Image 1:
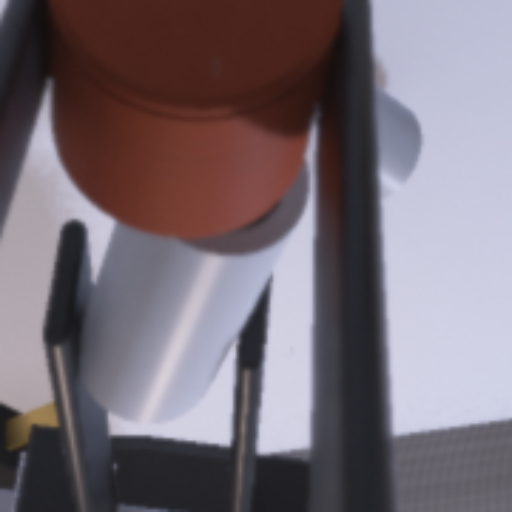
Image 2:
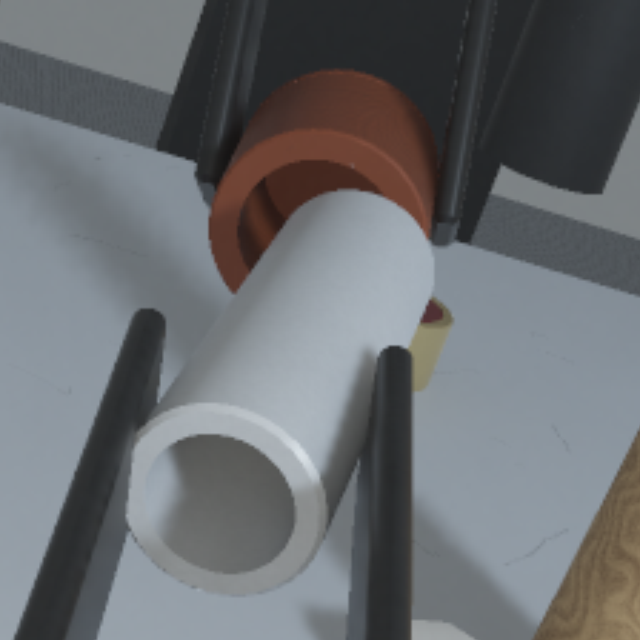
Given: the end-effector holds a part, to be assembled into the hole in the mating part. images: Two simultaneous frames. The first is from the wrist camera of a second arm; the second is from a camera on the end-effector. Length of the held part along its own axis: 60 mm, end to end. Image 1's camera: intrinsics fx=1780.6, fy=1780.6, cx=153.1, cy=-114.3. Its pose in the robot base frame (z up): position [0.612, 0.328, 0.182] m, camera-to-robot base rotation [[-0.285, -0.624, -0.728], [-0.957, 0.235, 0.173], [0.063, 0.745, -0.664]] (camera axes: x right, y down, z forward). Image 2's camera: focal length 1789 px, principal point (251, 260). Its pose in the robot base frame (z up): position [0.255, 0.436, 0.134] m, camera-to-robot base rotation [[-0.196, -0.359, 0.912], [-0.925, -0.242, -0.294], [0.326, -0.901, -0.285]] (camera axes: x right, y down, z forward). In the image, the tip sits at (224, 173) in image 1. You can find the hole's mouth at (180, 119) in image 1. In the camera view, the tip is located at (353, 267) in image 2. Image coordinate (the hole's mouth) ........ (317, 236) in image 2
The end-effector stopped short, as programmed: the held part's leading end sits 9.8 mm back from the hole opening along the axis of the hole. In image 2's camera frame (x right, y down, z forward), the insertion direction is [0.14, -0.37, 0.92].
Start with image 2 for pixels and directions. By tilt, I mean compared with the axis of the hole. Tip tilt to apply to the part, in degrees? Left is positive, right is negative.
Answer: +6°
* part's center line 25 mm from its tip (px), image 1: (186, 259)
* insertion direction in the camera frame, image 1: [0.04, -0.58, -0.82]
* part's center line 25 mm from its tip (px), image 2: (306, 350)
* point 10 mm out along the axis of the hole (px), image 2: (307, 265)
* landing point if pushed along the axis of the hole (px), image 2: (361, 238)
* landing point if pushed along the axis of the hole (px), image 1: (230, 132)
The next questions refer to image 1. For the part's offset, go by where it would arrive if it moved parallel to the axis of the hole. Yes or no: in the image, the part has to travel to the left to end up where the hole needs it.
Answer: Yes
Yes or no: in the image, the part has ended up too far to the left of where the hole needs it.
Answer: No
